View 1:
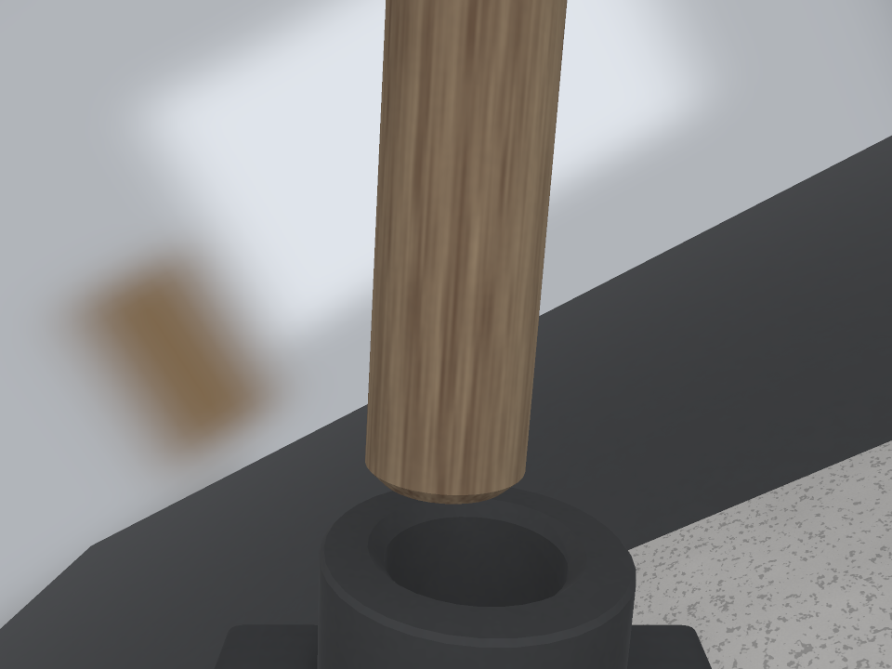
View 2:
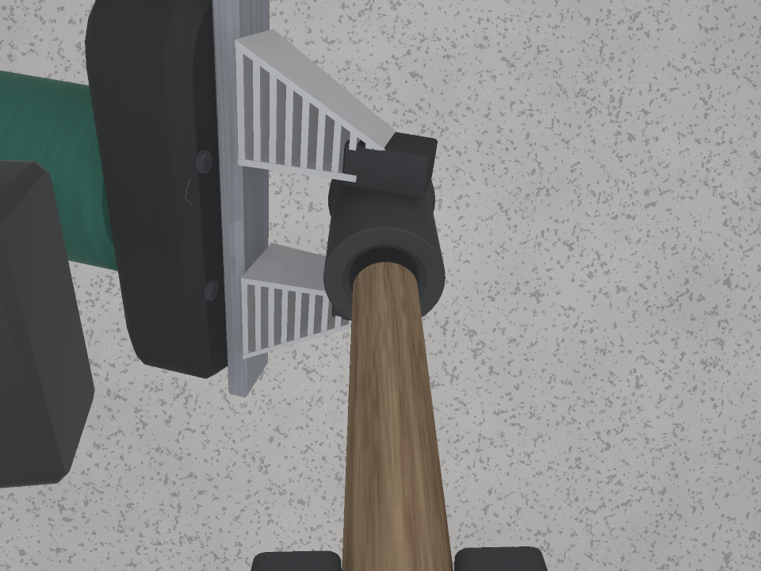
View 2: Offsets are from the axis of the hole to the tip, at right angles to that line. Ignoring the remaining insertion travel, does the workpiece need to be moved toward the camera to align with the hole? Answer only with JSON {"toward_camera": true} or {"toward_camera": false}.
{"toward_camera": false}
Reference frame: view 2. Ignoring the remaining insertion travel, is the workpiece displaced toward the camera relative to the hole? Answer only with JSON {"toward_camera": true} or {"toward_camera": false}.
{"toward_camera": true}
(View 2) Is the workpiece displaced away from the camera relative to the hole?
No
